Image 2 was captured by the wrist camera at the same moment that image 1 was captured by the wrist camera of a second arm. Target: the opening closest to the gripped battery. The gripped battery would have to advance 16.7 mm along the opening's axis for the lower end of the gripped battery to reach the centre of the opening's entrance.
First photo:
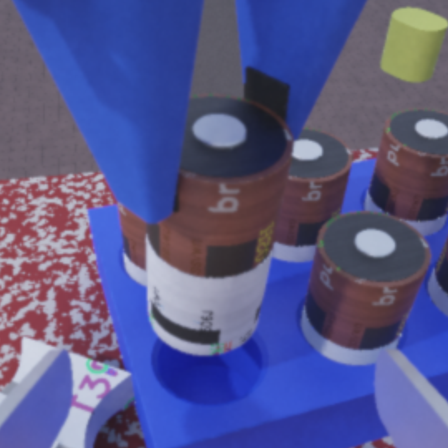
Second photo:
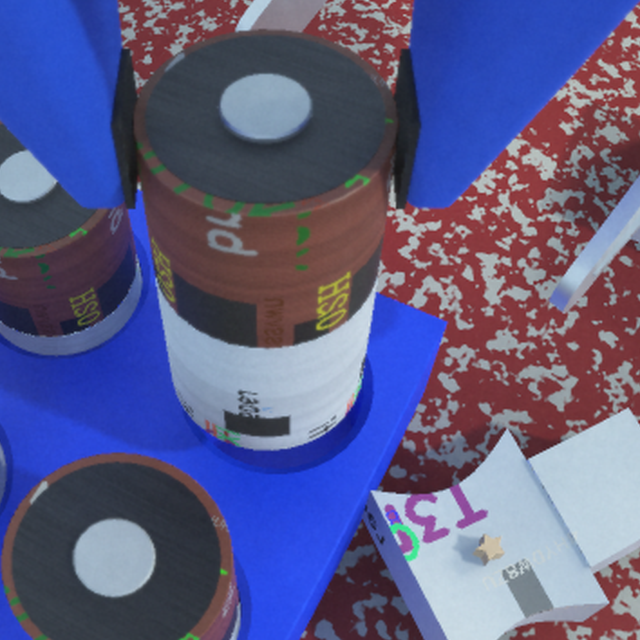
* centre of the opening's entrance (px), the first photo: (210, 356)
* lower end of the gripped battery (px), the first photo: (203, 310)
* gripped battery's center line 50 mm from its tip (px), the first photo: (216, 175)
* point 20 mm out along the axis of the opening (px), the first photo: (210, 314)
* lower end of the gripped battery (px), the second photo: (267, 365)
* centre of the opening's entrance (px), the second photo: (276, 383)
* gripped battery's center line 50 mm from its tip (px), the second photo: (265, 171)
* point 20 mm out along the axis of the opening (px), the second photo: (277, 333)
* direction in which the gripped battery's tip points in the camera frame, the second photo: [0.01, 0.68, 0.73]
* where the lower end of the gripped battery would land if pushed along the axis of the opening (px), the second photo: (267, 404)
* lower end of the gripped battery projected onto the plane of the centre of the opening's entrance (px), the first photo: (203, 345)

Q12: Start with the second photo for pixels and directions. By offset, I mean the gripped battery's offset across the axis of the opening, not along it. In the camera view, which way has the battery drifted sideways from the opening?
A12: To the left

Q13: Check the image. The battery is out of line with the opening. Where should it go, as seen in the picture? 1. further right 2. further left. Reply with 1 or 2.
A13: 1

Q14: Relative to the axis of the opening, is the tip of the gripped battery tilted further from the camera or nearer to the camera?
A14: nearer

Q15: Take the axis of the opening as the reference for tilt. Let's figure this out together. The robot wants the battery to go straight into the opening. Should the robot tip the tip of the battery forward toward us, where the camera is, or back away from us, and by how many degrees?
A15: Back away from us, 4 degrees.

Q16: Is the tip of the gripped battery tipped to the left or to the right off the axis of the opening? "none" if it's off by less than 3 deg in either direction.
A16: none

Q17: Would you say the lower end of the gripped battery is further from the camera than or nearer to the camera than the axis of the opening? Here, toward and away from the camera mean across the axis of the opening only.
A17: nearer

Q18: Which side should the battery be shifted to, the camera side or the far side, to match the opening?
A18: The far side, 5 mm.

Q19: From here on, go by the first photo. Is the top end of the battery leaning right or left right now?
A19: Right

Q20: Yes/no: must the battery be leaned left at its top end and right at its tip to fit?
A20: yes
